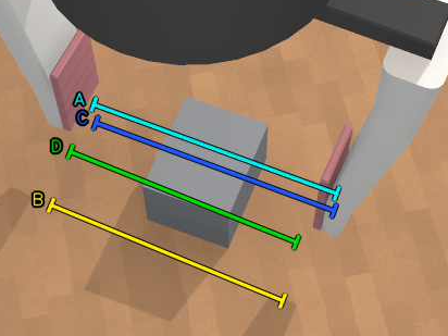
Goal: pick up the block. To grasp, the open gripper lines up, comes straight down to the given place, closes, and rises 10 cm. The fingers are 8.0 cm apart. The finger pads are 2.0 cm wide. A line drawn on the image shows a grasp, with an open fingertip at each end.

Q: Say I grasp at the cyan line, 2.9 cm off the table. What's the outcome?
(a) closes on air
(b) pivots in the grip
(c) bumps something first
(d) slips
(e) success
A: a
